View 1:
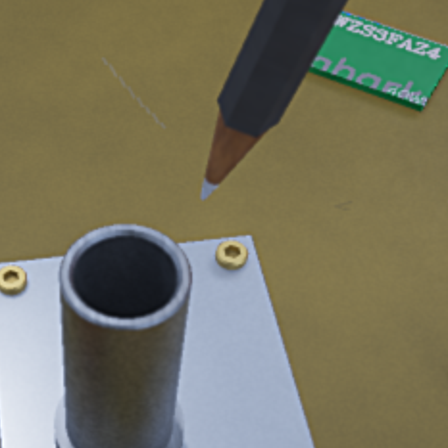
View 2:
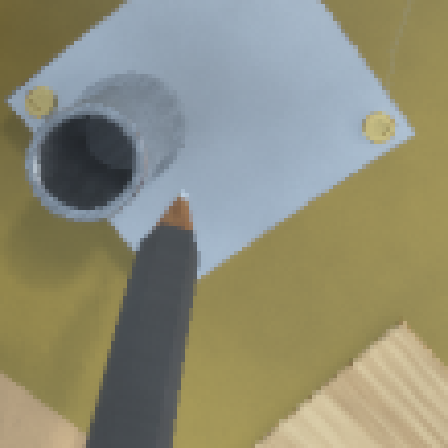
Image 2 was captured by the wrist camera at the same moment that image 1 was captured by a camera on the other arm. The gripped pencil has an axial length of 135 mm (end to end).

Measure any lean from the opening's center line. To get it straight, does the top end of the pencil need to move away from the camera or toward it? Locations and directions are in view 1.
Away
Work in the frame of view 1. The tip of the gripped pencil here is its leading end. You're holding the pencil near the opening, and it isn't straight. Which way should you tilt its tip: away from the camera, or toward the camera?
toward
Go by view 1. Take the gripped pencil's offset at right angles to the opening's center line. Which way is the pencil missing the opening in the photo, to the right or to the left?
It's missing it to the right.
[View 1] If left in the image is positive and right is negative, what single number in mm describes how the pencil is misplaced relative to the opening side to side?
-10 mm
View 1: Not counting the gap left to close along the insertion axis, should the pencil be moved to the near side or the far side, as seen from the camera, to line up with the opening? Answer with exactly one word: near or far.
near
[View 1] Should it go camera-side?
Yes.
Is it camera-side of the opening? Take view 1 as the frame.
No.
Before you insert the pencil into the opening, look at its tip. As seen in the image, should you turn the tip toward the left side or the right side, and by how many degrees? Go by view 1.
The right side, 12 degrees
